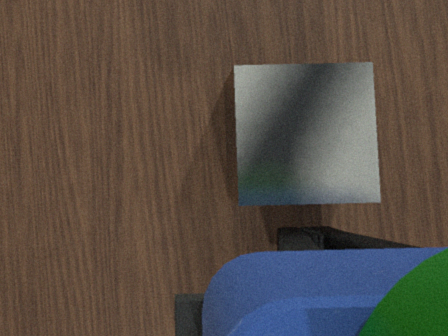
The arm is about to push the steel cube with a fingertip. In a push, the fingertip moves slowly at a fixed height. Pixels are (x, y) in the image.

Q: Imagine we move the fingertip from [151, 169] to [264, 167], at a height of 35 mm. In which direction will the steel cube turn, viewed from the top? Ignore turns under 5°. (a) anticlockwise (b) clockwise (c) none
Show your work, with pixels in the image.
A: In the image, it goes mostly right.
The center of mass is at [292, 136]. Projected to the push's height, it's at [297, 134].
The push's line passes below the center of mass.
Pushing right, below the center of mass, turns it counterclockwise.
Answer: a
